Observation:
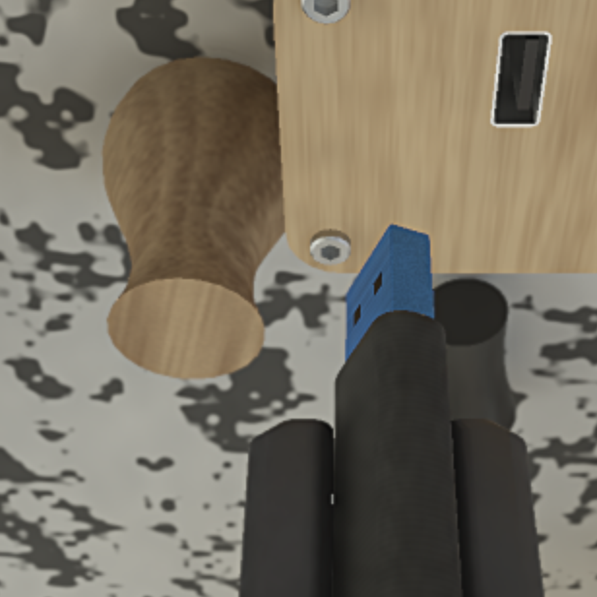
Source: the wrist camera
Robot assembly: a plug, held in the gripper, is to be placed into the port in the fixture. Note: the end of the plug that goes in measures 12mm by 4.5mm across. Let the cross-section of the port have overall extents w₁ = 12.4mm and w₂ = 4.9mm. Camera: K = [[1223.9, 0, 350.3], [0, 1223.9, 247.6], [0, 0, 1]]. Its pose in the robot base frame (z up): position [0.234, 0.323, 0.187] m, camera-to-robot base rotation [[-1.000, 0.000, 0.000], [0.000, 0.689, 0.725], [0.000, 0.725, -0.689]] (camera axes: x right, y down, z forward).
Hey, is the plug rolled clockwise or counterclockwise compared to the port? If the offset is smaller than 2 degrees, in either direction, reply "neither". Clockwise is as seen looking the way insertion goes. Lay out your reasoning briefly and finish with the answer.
Across its tip, its midline runs from (366, 258) to (406, 269)
Matched to the port, that would run from (365, 264) to (408, 264)
So it's rolled about 23° clockwise
Answer: Clockwise

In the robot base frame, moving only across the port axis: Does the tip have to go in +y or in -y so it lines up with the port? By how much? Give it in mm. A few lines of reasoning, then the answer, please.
Move right ≈ 15.8 mm, along [-0.99, -0.12, 0.00]
Move away from the camera ≈ -8.5 mm, along [-0.12, 0.99, 0.00]
y: 15.8 × -0.12 + -8.5 × 0.99 = -10.3 mm
Answer: -y, 10.3 mm

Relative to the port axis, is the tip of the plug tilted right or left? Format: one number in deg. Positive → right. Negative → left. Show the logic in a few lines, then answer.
Tip at (386, 264)
30 mm back along its center line: (392, 516)
If it were straight, that would be at (393, 515)
The difference has a component of 1.2 px left
At about 11.35 px/mm, that's 1.2 / 11.35 = 0.1 mm
Its rear end leans asin(0.1 / 30) = 0° that way
Answer: 0

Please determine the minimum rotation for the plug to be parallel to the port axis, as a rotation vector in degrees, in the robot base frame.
[0, 0, 0]

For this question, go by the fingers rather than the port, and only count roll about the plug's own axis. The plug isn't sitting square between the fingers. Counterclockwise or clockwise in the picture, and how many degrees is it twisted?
Clockwise, 23°

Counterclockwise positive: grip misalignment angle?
-23°

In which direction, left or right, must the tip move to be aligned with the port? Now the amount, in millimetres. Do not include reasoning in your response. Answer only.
Right, 15.8 mm

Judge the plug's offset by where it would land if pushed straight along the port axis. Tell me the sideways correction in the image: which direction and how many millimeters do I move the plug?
Right, 15.8 mm

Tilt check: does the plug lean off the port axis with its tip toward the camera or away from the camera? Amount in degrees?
0 degrees

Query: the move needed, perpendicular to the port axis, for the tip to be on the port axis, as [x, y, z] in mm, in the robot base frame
[-14.6, -10.4, 0.0]

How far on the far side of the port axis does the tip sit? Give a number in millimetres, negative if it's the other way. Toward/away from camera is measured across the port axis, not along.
8.5

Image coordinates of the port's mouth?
(520, 80)

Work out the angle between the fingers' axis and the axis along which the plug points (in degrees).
1 degree

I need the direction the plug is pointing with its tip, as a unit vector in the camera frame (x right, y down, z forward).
[0.00, -0.73, 0.68]

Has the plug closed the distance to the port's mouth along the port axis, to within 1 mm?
No

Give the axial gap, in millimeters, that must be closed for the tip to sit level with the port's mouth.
17.5 mm

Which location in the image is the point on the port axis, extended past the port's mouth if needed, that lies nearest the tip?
(537, 192)

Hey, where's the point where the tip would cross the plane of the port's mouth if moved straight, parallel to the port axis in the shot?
(383, 152)
